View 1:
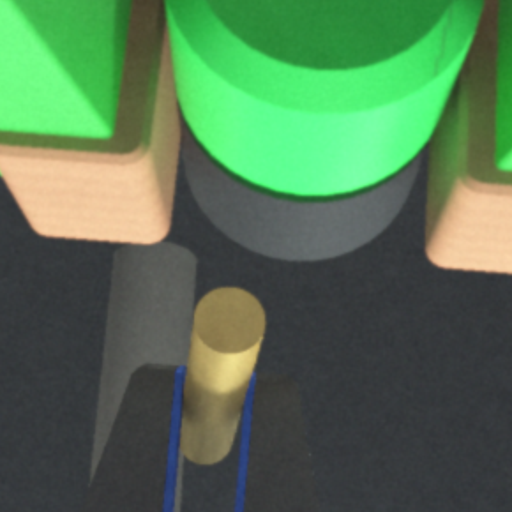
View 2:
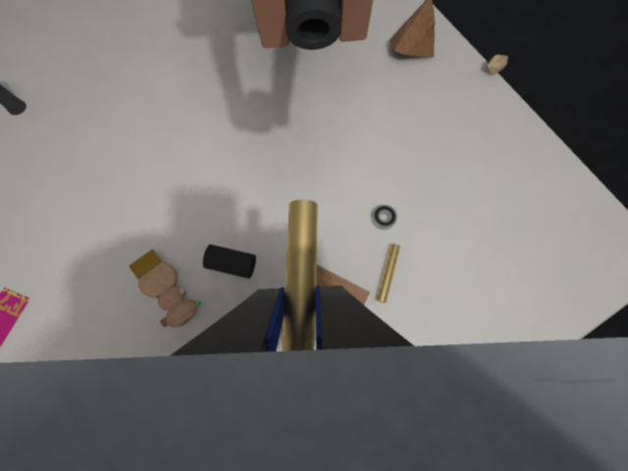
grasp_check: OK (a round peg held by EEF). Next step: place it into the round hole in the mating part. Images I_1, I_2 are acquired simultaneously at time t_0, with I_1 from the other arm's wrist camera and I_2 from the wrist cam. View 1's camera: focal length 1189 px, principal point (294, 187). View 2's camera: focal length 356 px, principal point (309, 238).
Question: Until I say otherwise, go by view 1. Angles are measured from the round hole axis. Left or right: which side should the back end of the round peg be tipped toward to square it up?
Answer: Right
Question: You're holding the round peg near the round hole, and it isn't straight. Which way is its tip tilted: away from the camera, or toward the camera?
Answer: away
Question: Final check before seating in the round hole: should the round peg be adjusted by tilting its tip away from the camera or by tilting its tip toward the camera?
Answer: It should be adjusted by tilting its tip 8° toward the camera.
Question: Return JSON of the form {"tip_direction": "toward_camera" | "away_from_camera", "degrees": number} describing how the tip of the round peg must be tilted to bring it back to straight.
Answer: {"tip_direction": "toward_camera", "degrees": 8}
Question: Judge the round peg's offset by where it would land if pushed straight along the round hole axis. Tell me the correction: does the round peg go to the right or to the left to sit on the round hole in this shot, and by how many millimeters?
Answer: To the right, 6 millimeters
